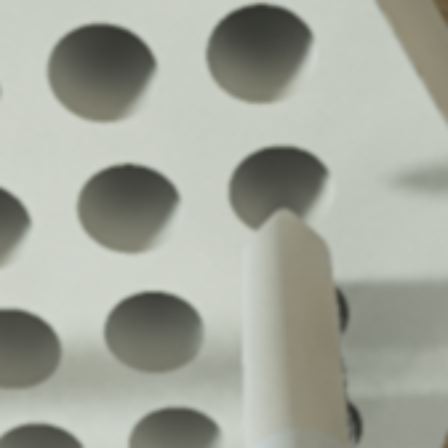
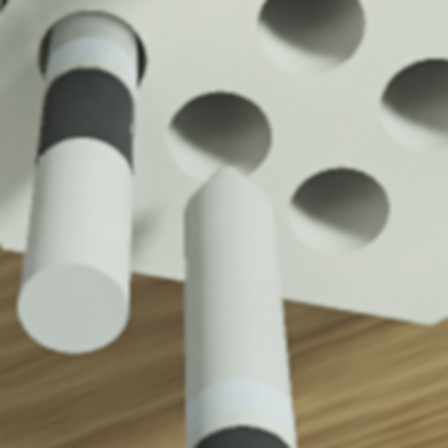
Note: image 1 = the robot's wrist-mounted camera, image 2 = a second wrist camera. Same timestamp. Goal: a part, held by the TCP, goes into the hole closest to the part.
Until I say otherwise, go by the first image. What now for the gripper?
It's lined up and straight, so slide it straight in.
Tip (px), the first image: [284, 218]
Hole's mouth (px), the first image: [280, 191]
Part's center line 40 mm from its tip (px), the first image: [296, 426]
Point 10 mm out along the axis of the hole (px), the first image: [283, 234]
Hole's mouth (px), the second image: [219, 137]
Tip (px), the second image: [226, 175]
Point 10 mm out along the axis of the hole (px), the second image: [221, 179]
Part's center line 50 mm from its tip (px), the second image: [240, 440]
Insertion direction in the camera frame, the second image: [-0.05, -0.57, 0.82]
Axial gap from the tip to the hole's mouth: 7.8 mm
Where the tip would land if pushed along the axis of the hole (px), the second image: [224, 142]
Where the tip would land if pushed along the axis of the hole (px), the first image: [282, 185]
